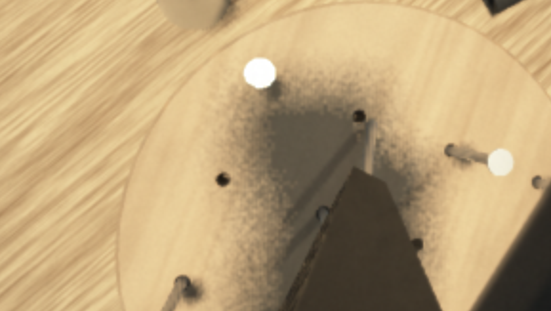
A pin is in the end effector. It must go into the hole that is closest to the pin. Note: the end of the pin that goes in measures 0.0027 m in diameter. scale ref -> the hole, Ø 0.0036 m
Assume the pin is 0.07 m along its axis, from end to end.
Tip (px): [372, 119]
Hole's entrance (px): [359, 116]
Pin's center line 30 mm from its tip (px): [367, 161]

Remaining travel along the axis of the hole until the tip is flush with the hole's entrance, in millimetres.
Unclear from nearly end-on: probably 0 to 10 mm. A side view would settle it.
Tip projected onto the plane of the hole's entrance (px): [371, 119]

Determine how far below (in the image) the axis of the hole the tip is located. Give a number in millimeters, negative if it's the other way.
1

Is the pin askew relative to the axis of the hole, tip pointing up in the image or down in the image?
Up

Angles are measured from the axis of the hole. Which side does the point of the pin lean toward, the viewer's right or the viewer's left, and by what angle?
The viewer's right, 9°
